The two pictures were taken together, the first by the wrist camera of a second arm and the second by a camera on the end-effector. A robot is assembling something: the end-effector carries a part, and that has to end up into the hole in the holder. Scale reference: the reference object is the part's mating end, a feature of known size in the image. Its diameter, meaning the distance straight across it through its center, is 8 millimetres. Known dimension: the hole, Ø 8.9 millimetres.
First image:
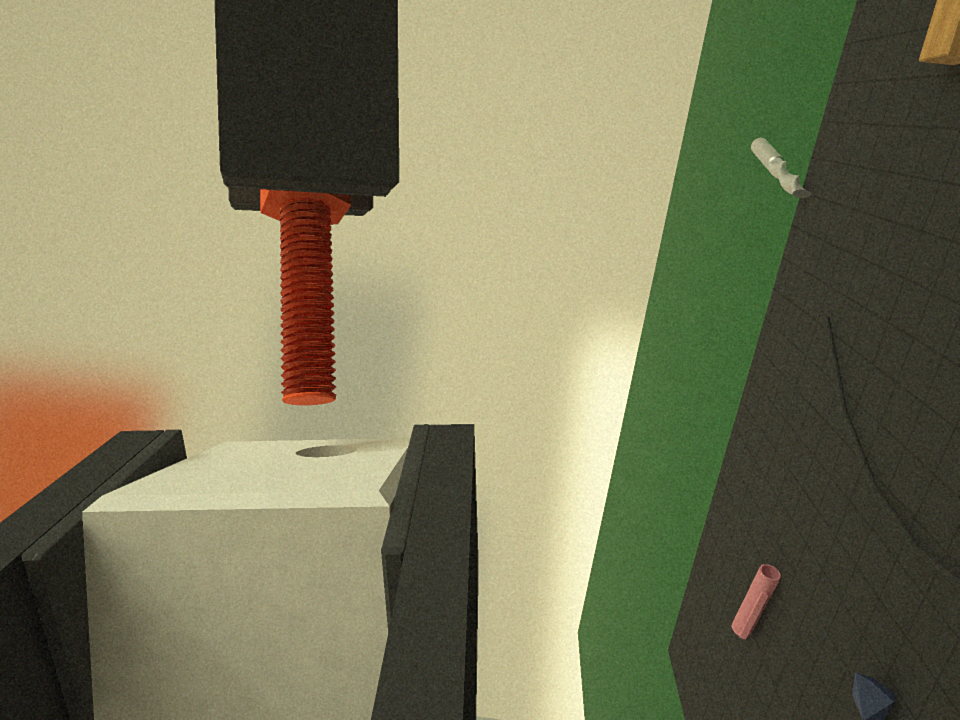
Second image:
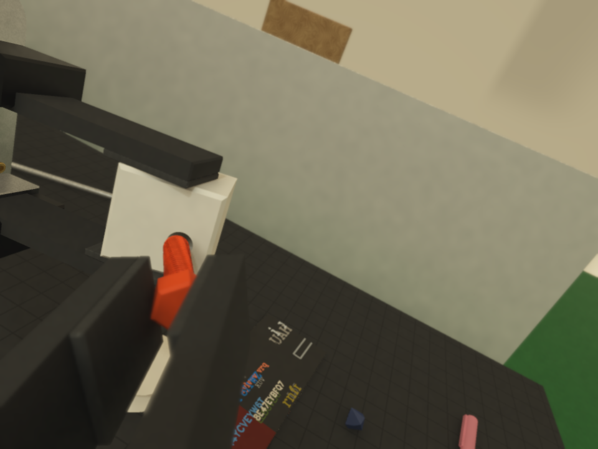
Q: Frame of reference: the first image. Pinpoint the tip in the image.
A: (309, 401)
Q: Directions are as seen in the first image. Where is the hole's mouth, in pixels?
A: (326, 450)
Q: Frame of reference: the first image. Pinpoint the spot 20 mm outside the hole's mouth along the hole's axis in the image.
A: (322, 314)
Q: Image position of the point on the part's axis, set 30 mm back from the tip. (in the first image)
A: (305, 213)
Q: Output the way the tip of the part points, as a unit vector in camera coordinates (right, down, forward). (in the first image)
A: [0.08, 0.97, -0.23]
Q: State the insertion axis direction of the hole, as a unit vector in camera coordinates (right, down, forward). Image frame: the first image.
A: [0.02, 1.00, 0.05]
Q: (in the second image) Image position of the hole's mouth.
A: (179, 244)
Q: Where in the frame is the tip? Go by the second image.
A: (176, 246)
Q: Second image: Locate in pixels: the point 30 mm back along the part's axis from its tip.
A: (181, 293)
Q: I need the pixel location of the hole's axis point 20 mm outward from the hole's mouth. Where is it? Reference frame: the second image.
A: (162, 270)
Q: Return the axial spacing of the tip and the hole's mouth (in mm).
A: 7.4 mm
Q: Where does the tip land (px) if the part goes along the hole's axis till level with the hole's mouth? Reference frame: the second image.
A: (181, 238)
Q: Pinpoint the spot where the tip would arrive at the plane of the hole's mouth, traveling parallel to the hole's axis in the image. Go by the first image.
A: (311, 450)
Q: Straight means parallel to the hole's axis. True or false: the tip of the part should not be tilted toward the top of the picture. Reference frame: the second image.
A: True
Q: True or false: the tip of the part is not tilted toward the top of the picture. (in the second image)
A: False
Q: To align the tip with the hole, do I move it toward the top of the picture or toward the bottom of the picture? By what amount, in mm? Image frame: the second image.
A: down, 2.2 mm
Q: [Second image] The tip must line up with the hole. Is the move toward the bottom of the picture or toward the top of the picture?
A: down
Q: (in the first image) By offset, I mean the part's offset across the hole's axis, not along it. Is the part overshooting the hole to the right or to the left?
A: left
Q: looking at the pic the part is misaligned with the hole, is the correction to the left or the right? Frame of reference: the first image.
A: to the right
